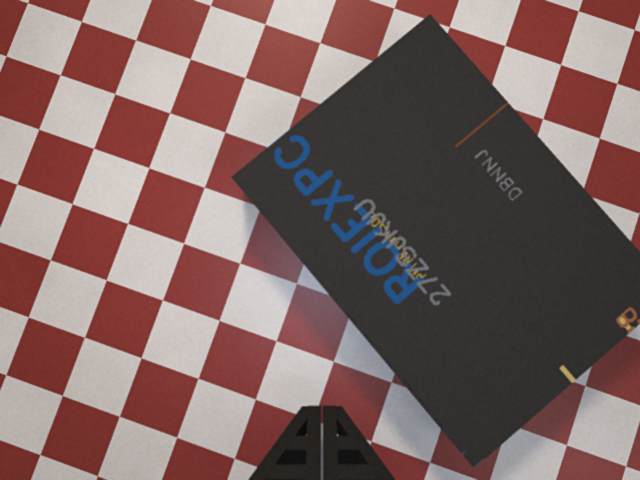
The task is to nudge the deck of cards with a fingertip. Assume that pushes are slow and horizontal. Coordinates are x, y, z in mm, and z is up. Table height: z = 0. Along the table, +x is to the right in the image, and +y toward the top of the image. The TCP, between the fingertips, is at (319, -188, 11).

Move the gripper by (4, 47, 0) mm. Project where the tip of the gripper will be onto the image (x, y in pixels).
(336, 228)

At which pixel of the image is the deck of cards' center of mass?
(442, 237)

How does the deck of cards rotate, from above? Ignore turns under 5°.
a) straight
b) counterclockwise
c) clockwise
c
